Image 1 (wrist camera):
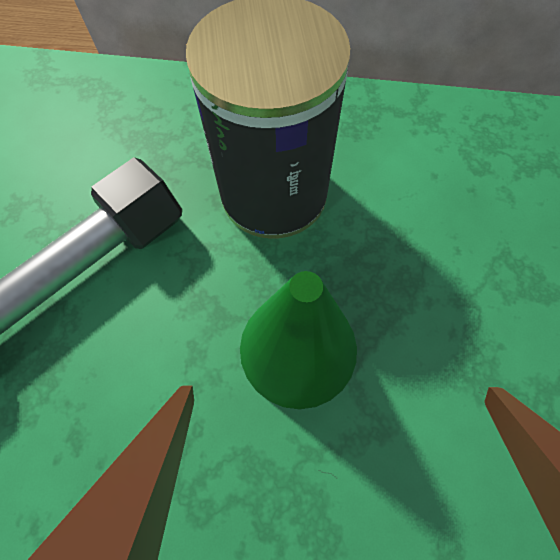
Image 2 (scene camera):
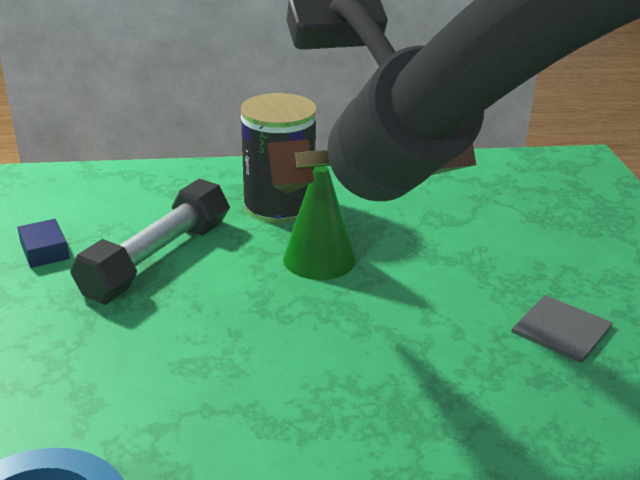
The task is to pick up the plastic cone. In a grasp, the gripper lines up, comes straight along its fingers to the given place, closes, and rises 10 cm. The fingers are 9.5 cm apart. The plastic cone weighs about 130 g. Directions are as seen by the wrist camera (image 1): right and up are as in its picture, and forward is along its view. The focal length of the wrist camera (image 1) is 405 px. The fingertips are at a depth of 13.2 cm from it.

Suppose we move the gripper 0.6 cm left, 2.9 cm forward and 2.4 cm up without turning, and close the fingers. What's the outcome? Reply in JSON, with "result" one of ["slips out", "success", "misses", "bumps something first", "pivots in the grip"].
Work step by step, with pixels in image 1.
Open fingertips: (192, 313) and (432, 314)
Their height above the table: 8.3 cm
Way in: clear.
The fingers overlap it by 0.5 cm from their tips.
They meet a corner or a slope.
That's too steep for friction to hold.
Answer: {"result": "slips out"}

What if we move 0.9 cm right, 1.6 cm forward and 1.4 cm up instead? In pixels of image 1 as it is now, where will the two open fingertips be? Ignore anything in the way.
(226, 341) and (486, 342)

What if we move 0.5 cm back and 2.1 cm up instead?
(189, 330) and (495, 331)

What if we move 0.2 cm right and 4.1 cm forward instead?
(218, 366) and (441, 367)

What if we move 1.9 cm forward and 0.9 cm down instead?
(204, 401) and (459, 403)

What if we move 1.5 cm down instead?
(194, 439) and (487, 441)

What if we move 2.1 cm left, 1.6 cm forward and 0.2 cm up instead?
(145, 375) and (406, 376)

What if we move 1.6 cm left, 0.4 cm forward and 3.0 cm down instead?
(147, 478) and (431, 480)
